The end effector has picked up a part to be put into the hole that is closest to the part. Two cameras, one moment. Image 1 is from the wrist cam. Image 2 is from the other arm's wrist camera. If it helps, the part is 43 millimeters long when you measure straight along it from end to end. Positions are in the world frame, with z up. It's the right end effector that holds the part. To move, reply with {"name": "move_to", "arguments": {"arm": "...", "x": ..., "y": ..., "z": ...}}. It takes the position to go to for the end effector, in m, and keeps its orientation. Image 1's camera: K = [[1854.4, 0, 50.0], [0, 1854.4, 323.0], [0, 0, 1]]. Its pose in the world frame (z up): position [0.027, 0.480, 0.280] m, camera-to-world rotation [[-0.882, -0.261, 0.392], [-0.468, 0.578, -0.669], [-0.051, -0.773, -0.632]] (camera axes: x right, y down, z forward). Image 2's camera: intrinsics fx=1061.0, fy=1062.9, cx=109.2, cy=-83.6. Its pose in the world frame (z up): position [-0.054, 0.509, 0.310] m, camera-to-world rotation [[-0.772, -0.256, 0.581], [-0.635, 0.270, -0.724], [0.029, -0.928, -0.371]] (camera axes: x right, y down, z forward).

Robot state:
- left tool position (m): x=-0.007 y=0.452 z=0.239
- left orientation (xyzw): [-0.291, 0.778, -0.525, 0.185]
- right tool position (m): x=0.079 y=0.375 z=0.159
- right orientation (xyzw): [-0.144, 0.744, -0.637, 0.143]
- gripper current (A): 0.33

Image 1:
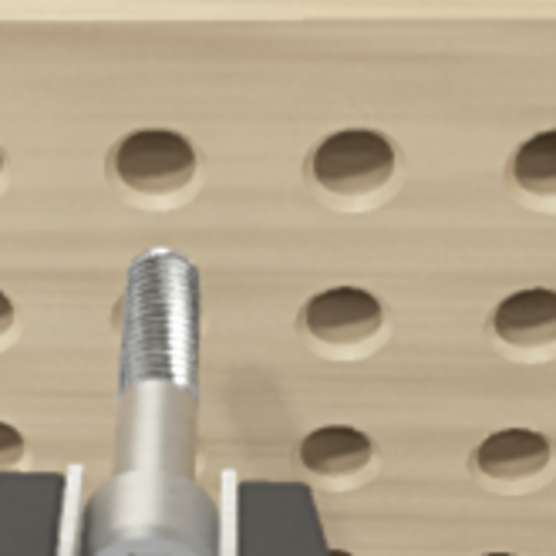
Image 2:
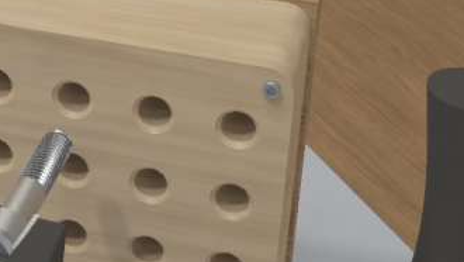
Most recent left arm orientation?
[-0.291, 0.778, -0.525, 0.185]
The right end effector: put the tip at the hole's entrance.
{"name": "move_to", "arguments": {"arm": "right", "x": 0.086, "y": 0.362, "z": 0.162}}
